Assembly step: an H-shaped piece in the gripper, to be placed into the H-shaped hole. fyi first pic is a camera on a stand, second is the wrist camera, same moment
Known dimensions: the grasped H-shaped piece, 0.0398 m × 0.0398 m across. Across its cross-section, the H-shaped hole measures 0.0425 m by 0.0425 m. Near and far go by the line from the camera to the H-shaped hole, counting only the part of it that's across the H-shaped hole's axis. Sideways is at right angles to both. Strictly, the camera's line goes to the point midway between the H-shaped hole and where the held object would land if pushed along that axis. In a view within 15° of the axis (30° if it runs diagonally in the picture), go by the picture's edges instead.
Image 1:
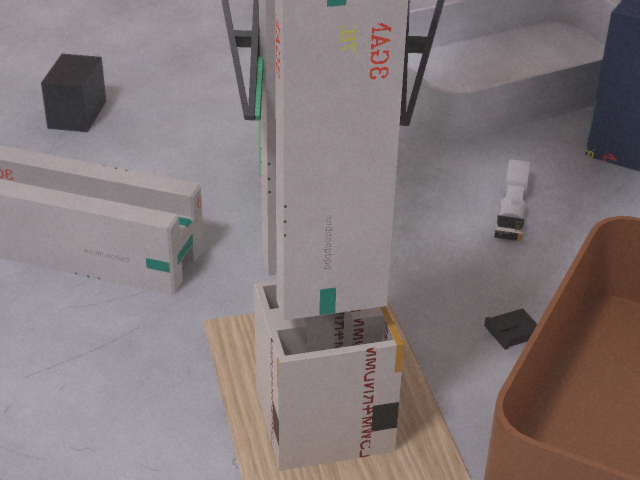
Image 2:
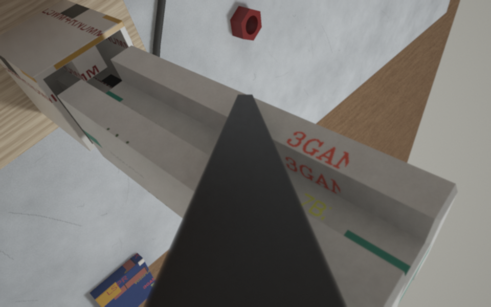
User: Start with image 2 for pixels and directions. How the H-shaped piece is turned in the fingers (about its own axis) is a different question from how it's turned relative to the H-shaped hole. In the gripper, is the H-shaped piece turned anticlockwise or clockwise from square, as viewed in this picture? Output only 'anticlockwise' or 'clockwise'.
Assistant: anticlockwise
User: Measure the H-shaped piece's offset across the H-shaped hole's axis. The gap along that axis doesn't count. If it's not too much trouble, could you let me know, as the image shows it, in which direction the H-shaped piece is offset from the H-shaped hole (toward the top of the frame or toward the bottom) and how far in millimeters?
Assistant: Toward the bottom of the frame, 3.1 mm
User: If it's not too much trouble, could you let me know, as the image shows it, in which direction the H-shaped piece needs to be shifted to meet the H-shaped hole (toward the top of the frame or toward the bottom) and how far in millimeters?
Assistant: Toward the top of the frame, 3.1 mm
